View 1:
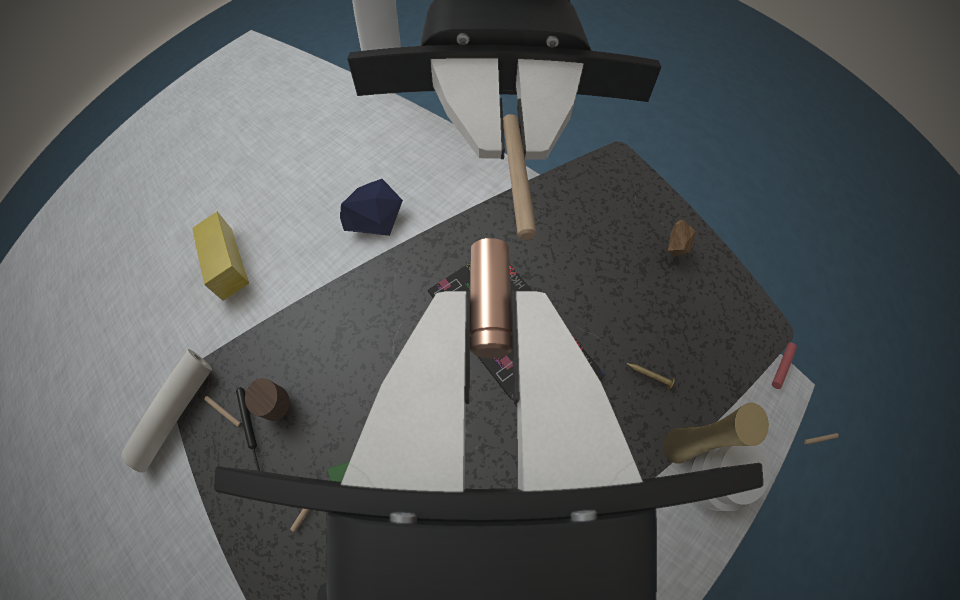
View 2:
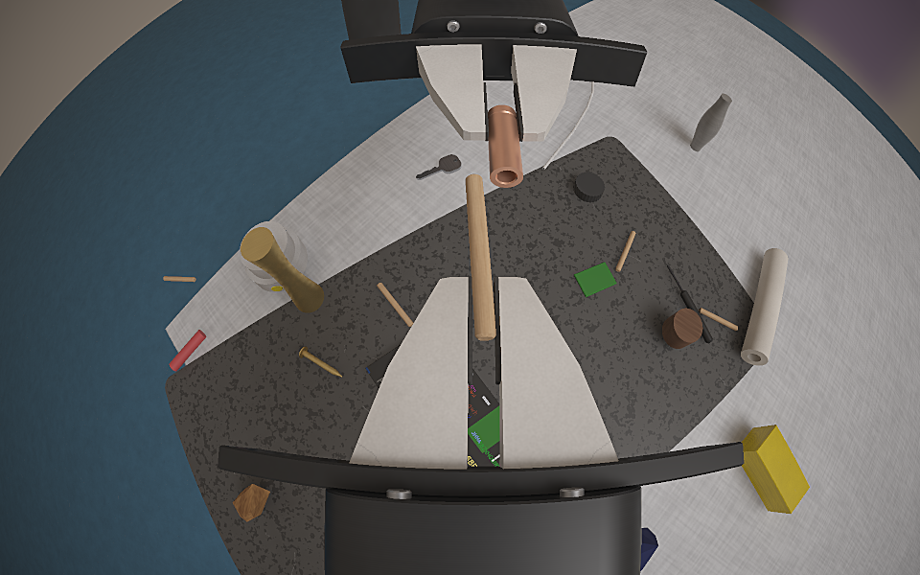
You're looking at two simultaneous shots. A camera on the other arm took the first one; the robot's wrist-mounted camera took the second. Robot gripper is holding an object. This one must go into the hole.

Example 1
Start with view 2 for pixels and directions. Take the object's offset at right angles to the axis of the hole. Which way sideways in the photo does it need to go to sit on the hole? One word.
right
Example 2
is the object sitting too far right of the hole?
no
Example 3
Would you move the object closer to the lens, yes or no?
No
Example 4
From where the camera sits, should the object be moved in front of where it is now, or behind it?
behind
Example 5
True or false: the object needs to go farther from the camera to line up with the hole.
True
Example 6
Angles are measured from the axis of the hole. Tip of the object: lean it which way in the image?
Right
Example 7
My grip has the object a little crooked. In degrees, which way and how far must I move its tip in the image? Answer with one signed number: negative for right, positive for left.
-3°
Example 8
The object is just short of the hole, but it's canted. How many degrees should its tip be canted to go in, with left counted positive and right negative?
-3°
